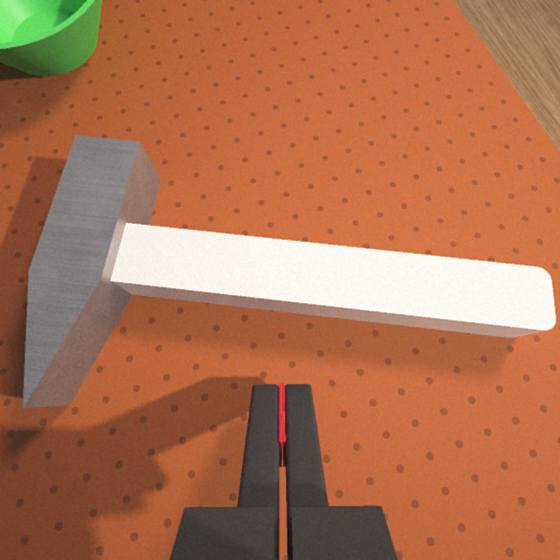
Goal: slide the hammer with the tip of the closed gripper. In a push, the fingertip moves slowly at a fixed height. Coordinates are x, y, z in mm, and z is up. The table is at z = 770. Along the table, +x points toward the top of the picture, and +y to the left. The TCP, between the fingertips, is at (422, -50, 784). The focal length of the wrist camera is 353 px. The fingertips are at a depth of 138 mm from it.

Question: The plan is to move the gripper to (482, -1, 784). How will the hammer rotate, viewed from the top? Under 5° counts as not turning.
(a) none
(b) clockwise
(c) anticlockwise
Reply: c

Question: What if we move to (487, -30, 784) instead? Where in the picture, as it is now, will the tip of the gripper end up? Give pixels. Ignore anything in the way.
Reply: (236, 240)
